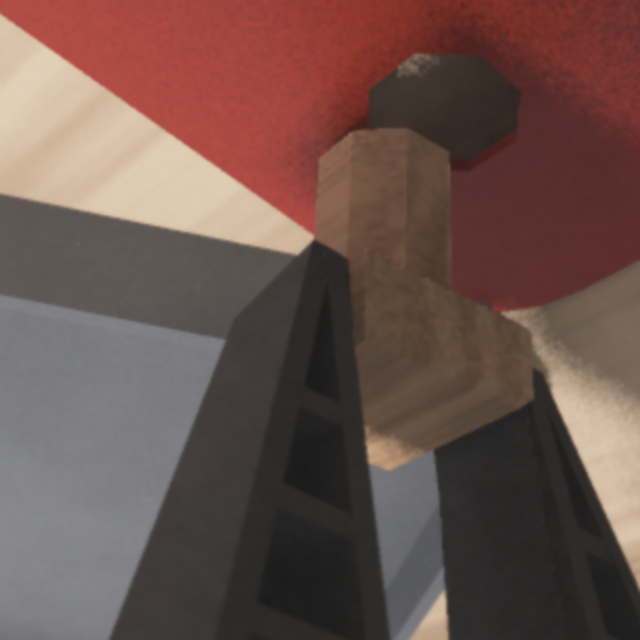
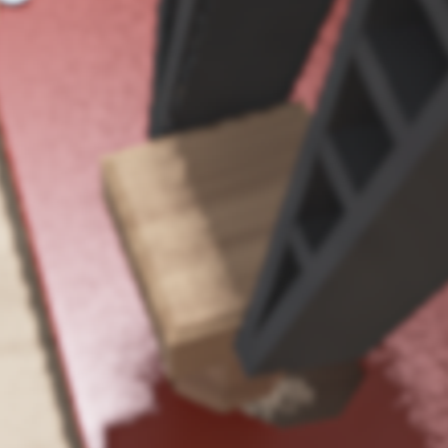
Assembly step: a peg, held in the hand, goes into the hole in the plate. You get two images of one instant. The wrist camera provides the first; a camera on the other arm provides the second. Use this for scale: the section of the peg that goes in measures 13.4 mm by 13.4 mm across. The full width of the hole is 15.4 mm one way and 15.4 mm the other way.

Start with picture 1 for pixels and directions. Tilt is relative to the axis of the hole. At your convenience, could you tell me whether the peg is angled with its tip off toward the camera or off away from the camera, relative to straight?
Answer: Toward

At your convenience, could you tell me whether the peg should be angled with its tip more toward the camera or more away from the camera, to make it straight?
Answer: Away

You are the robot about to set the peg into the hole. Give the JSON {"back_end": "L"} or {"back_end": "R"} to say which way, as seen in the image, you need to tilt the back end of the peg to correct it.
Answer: {"back_end": "L"}

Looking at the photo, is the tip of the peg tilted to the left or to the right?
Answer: To the left.

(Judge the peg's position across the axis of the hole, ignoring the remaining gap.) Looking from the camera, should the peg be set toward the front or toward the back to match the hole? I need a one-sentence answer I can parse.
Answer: It should be set toward the front.

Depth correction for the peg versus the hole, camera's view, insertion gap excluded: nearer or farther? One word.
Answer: nearer

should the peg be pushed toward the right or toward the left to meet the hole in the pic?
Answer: toward the right

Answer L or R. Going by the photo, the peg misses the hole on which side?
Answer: L

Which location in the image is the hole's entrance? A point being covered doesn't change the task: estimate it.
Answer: (443, 115)

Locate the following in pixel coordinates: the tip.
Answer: (385, 166)

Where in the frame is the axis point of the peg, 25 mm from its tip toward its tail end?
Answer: (379, 373)

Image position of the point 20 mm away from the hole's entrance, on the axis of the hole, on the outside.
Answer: (436, 261)

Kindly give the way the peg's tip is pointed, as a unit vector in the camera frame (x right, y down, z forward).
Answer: [0.07, -0.89, 0.46]

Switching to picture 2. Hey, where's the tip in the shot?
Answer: (225, 352)

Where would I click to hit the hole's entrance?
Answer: (290, 362)

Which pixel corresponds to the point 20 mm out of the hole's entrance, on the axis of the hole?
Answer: (310, 253)

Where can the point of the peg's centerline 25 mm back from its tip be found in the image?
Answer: (237, 235)

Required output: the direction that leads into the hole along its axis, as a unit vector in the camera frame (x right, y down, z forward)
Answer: [-0.02, 0.48, 0.88]

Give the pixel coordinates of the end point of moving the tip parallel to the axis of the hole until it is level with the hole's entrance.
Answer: (223, 367)

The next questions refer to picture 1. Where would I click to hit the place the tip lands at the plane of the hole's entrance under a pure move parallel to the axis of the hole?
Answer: (387, 145)
